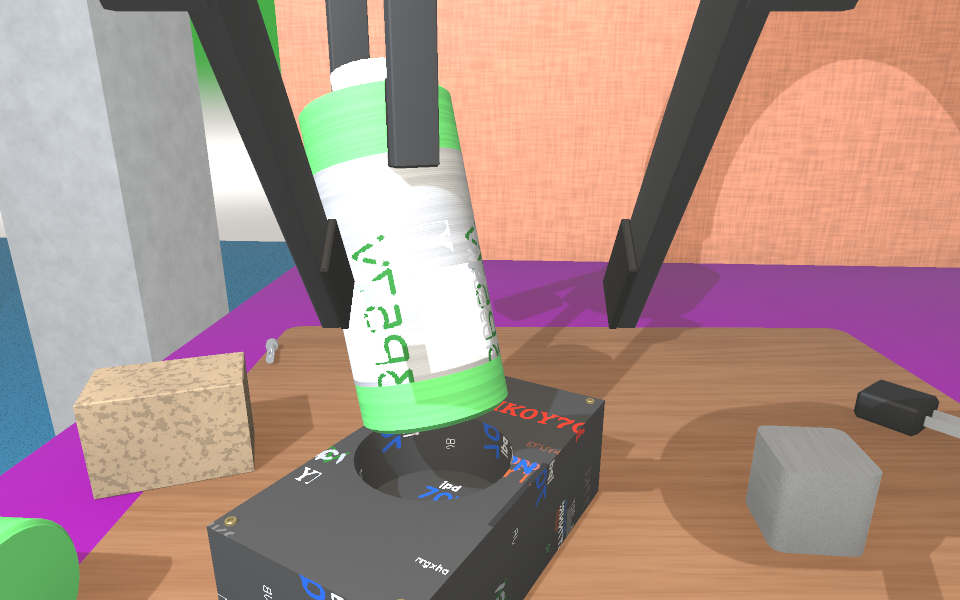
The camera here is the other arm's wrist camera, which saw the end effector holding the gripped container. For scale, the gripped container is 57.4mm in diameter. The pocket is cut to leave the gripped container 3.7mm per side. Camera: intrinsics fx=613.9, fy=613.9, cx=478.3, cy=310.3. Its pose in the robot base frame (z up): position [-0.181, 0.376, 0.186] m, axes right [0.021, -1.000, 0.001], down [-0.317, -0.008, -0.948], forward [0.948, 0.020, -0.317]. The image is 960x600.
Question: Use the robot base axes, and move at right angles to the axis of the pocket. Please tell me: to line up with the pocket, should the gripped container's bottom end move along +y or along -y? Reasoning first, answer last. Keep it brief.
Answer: Move right ≈ -1.5 mm, along [0.10, -1.00, 0.00]
Move to the far side ≈ 3.7 mm, along [1.00, 0.10, 0.00]
y: -1.5 × -1.0 + 3.7 × 0.1 = 1.9 mm
Answer: +y

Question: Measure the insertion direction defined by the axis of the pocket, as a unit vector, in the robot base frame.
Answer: [0.00, 0.00, -1.00]

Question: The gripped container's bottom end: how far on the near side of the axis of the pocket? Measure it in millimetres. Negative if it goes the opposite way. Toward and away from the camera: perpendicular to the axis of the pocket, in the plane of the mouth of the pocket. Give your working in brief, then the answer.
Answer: Bottom at (436,411), pocket at (434,452)
Gap along the axis ≈ 20.8 mm
Pushed straight in, it lands at (438,457)
Its miss has a component of 4.9 px to the near side
Scale that way ≈ 1.32 px/mm
Offset = 4.9 / 1.32 = 3.7 mm
Answer: +3.7

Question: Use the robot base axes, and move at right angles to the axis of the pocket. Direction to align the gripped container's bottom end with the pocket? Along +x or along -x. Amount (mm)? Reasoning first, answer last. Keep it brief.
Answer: Move right ≈ -1.5 mm, along [0.10, -1.00, 0.00]
Move to the far side ≈ 3.7 mm, along [1.00, 0.10, 0.00]
x: -1.5 × 0.1 + 3.7 × 1.0 = 3.6 mm
Answer: 3.6 mm +x

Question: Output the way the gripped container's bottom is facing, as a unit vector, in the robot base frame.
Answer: [-0.23, -0.20, -0.95]

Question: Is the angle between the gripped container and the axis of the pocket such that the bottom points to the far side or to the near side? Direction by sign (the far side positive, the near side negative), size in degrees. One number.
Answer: -15

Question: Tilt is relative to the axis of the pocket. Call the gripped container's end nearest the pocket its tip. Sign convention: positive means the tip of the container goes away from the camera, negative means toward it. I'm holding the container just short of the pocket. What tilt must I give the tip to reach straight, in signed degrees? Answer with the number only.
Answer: 15

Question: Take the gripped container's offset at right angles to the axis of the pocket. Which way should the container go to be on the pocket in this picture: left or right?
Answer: left

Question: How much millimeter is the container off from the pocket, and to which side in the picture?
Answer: 1.5 mm to the right

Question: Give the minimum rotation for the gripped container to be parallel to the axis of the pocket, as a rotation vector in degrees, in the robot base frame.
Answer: [11, -13, 0]

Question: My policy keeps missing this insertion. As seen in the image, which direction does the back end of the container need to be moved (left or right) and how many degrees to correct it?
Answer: Right, 10 degrees

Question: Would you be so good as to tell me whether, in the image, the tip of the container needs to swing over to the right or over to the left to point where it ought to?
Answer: It needs to swing 10° over to the left.

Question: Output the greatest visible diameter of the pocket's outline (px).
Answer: 159

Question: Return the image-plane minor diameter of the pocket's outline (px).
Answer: 86

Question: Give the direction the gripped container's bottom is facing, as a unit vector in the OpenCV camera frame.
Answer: [0.19, 0.98, 0.08]
